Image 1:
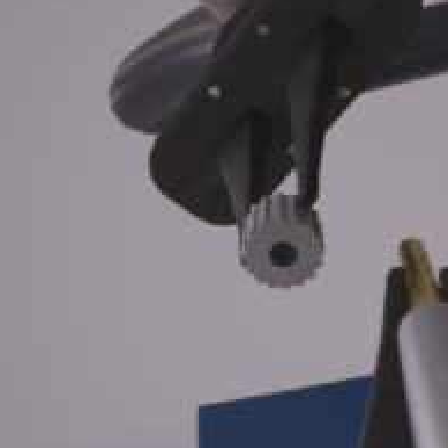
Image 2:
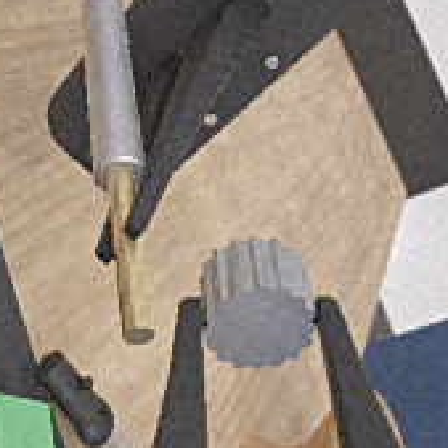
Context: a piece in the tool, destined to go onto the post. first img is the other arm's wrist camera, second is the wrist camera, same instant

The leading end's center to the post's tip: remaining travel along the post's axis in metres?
0.005 m

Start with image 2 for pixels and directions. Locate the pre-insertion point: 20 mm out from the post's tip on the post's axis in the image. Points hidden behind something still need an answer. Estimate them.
x=148, y=415

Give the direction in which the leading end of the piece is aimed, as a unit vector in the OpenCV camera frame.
[-0.01, -0.65, 0.76]

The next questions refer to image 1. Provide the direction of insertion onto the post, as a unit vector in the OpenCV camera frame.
[0.00, 0.30, -0.95]

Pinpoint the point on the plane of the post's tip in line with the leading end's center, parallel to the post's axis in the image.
x=281, y=260

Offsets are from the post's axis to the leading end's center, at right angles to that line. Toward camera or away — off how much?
2 mm away from the camera.

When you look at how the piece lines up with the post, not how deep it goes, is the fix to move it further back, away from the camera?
No

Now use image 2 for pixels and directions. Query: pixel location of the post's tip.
x=138, y=336

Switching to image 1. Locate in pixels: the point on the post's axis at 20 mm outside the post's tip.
x=405, y=229

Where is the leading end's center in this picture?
x=283, y=254

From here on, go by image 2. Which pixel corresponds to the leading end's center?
x=253, y=278

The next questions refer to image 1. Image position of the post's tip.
x=411, y=251

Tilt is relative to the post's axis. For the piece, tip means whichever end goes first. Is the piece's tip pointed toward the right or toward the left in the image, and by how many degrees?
Toward the right, 5°

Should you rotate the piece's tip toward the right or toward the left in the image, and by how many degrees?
Toward the left, 5°

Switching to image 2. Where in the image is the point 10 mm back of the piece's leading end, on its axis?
x=257, y=313

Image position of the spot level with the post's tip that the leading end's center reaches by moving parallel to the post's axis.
x=249, y=260

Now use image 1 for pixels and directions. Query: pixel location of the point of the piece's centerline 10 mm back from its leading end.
x=283, y=235

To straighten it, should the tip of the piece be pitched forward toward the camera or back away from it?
The tip should be pitched forward toward the camera.

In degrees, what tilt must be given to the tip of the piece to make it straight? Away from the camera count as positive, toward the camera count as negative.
-13°

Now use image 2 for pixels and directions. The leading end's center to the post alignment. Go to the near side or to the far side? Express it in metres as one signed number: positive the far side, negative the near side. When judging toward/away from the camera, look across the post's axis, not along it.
0.020

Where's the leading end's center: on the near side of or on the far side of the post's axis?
near side
